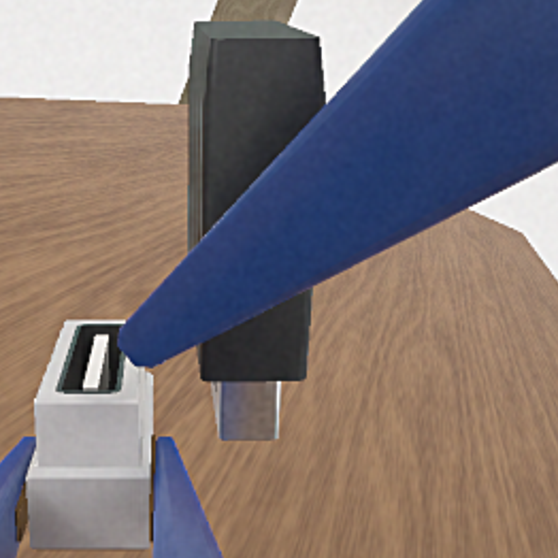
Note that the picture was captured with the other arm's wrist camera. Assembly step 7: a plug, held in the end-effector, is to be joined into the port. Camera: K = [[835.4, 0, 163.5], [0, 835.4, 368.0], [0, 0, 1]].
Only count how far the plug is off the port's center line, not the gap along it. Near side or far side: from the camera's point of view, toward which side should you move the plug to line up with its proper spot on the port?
Far side
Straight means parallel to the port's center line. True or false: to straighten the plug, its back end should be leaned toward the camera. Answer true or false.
false
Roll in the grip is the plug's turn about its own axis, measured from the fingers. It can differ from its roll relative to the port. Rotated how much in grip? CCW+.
+22°
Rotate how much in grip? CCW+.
-22°
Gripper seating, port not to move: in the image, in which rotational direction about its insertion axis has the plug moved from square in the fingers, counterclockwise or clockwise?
Counterclockwise
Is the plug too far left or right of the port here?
right
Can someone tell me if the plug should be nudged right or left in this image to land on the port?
It should be nudged left.
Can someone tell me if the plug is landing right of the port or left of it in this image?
It's landing right of it.
